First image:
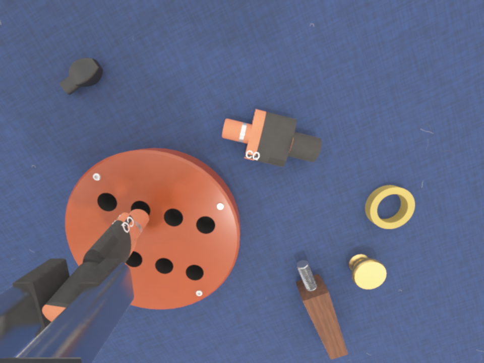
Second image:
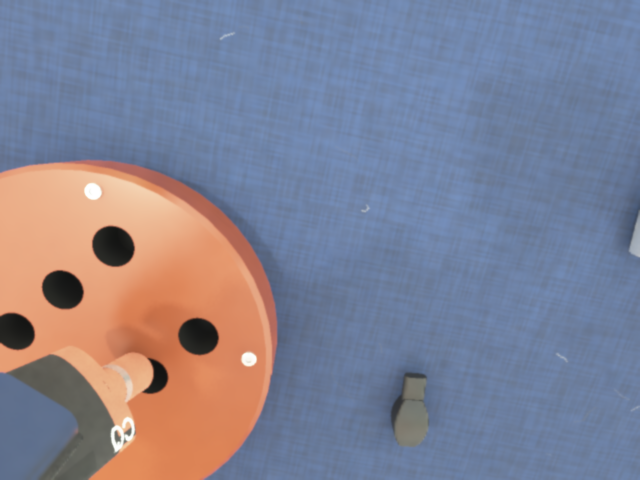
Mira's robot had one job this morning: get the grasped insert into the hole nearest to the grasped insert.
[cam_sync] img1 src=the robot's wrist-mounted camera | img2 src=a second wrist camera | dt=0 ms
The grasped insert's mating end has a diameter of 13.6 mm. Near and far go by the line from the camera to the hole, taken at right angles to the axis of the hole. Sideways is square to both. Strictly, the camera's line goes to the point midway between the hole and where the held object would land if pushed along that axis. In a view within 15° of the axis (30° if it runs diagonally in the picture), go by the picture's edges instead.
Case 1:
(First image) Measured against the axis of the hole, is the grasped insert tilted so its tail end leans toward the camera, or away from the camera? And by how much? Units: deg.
9 degrees away
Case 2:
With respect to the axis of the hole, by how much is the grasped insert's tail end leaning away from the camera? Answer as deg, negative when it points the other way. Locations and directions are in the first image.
9
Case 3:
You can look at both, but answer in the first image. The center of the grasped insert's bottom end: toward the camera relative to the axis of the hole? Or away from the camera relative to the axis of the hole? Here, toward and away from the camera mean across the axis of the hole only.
away
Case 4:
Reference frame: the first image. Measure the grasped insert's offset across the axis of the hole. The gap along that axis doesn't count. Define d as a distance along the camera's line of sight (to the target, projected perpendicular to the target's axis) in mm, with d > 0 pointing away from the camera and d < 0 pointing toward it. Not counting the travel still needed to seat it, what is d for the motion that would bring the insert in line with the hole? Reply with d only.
-2.9
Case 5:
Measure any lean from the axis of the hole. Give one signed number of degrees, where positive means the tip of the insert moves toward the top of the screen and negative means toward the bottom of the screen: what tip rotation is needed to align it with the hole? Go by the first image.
-11
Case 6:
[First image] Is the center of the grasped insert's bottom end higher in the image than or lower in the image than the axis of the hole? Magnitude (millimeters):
3.3 mm lower
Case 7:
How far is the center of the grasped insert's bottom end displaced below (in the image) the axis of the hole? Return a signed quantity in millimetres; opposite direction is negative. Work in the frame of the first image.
3.3
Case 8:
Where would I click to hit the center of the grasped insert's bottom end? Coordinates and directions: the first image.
[139, 216]
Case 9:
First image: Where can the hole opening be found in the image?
[140, 209]
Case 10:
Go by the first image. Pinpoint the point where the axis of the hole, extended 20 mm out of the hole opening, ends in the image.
[125, 221]
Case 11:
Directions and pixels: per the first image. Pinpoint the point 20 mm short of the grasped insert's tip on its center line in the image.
[125, 236]
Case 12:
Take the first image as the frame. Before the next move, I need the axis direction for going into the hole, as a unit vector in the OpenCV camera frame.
[0.00, -0.23, 0.97]
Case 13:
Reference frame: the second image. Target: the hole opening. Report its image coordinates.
[148, 376]
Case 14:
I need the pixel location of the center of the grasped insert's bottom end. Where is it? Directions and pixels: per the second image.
[136, 371]
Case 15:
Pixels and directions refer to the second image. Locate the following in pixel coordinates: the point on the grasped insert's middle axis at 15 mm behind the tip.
[107, 389]
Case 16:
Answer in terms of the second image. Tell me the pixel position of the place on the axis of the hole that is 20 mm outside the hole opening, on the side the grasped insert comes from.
[123, 411]
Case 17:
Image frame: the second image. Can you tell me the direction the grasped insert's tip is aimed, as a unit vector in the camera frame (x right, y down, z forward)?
[0.19, -0.07, 0.98]
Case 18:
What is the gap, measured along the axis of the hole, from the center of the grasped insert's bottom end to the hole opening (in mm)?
1.7
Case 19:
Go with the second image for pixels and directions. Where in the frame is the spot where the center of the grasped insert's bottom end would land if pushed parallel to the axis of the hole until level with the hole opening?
[138, 368]
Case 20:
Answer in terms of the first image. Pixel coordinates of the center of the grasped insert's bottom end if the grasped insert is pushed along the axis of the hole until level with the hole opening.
[140, 215]
